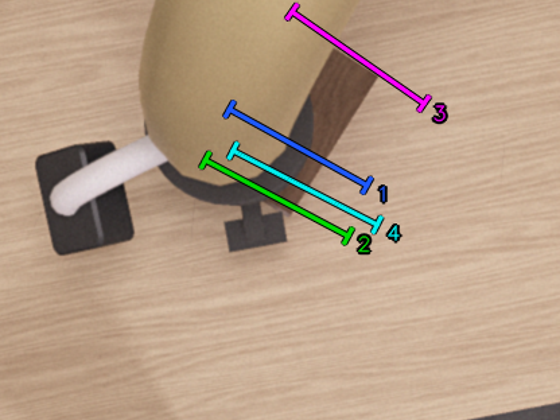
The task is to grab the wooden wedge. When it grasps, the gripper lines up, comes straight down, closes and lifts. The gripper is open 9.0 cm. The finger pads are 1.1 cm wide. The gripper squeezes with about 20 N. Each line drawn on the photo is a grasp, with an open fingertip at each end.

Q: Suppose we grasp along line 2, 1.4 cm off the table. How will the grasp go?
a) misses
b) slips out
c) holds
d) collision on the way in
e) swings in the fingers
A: c
